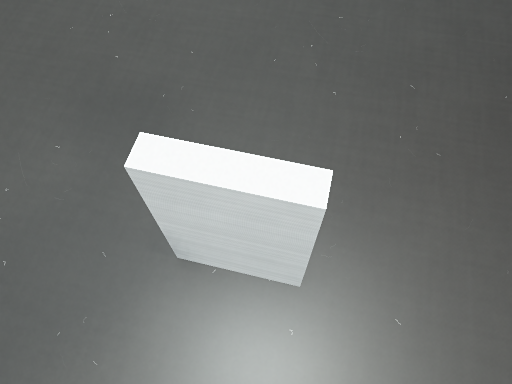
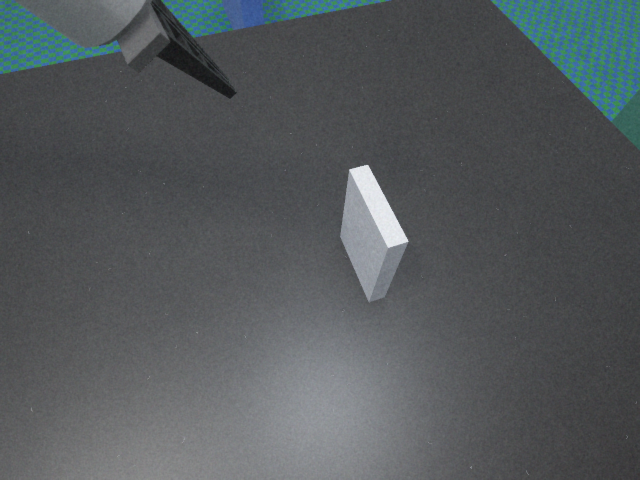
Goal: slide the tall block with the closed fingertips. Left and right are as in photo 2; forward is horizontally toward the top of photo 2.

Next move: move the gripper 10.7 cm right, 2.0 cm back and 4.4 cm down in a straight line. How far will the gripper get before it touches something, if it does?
All the way
